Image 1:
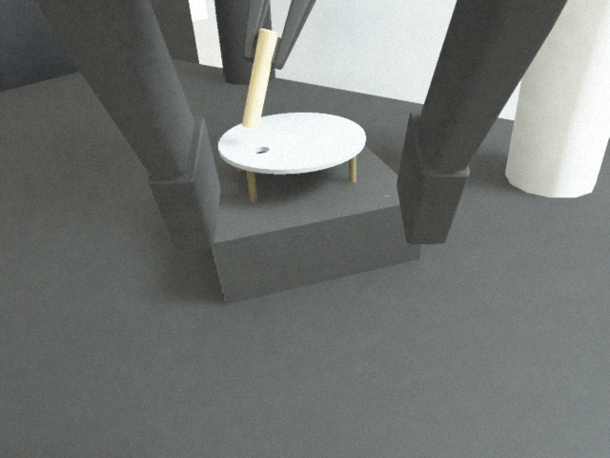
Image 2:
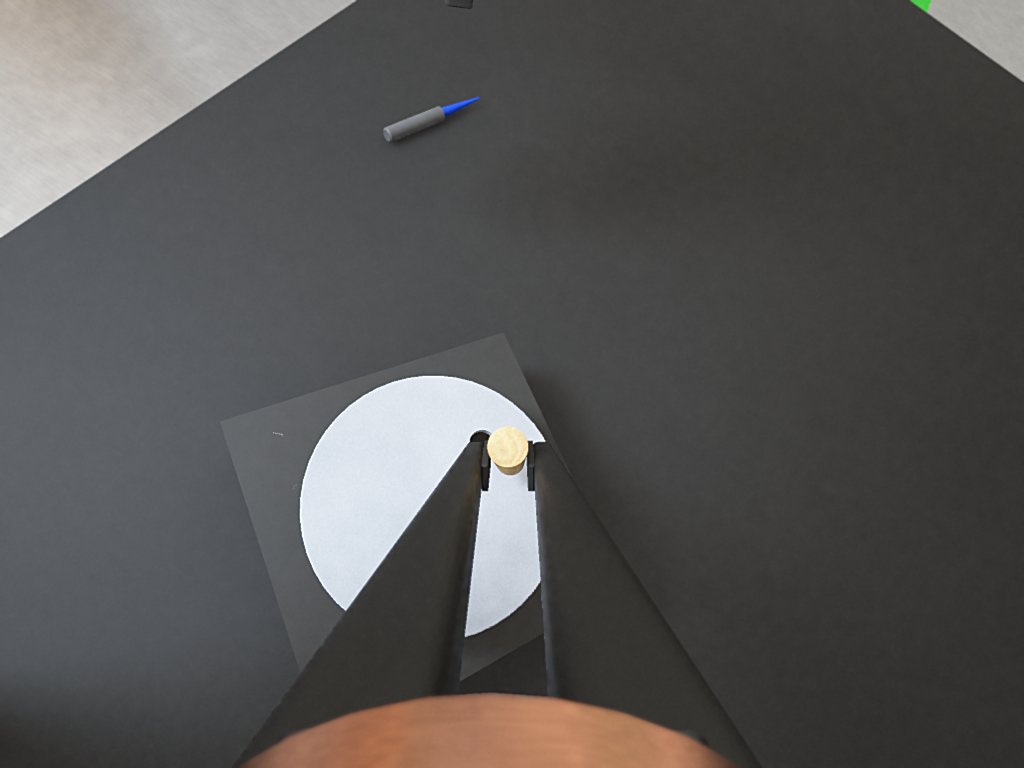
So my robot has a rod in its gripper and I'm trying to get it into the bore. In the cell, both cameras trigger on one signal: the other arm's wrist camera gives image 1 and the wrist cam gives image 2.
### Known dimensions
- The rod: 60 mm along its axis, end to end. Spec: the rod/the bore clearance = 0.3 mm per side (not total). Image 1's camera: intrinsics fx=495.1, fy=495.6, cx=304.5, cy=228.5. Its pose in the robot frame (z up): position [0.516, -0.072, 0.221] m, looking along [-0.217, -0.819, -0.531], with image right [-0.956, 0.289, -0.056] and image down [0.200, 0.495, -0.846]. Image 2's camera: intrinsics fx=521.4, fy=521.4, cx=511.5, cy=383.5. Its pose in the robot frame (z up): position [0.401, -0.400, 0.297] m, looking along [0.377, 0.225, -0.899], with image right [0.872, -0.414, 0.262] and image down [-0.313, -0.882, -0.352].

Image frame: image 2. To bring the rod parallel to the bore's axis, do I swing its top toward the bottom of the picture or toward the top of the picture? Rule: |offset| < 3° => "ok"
up
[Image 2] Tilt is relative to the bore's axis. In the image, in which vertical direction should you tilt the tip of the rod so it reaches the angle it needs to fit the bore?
Down
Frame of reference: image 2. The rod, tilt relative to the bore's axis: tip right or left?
right
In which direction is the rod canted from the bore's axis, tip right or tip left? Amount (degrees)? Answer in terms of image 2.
right, 15°
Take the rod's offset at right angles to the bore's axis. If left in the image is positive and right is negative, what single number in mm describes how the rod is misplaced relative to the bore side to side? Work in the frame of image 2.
-8.1 mm
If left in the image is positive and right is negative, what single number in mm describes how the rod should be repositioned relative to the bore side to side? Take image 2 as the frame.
+8.1 mm
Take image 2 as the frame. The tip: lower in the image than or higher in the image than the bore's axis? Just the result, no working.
lower
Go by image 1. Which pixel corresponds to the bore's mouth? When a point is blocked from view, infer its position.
(261, 150)
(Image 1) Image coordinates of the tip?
(250, 126)
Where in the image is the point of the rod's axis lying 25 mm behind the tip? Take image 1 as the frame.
(257, 88)
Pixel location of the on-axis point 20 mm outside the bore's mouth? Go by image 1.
(257, 120)
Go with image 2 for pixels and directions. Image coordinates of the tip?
(510, 461)
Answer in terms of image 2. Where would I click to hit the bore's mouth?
(483, 443)
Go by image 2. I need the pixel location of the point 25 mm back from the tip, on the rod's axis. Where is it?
(509, 456)
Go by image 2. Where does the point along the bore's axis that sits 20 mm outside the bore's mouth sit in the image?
(494, 430)
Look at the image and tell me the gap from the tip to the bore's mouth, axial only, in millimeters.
12.5 mm
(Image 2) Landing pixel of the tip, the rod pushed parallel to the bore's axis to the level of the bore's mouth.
(502, 467)
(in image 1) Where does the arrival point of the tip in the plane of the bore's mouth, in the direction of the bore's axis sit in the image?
(252, 144)
